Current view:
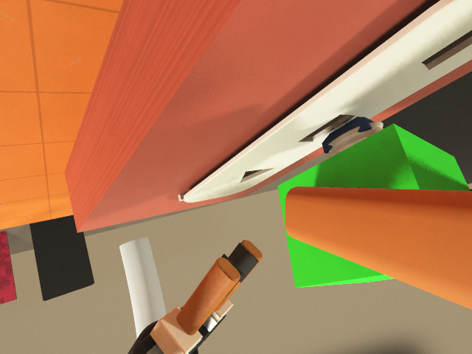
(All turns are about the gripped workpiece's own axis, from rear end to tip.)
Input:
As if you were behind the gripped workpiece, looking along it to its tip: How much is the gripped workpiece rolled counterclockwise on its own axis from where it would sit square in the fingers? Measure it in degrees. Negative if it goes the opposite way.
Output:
-20.0
